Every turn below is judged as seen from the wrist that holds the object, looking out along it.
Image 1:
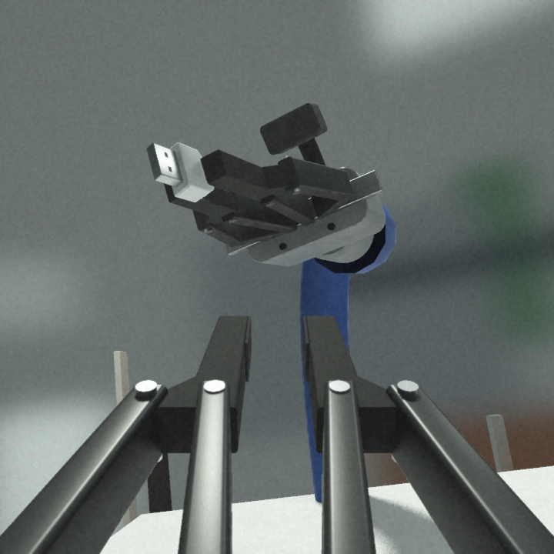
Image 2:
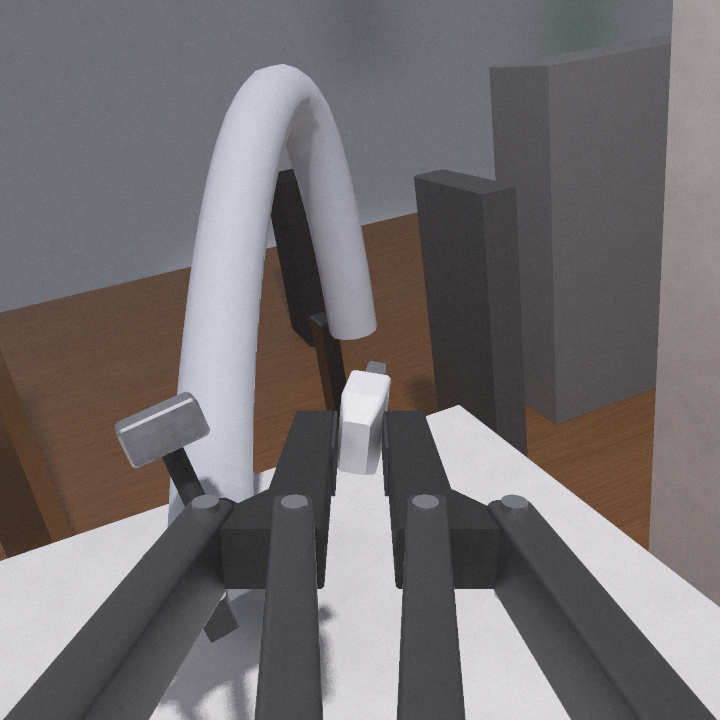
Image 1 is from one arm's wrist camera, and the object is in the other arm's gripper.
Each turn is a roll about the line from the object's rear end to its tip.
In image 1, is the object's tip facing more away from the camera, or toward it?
Toward
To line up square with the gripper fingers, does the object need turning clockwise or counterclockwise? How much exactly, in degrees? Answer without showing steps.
Counterclockwise, 5 degrees
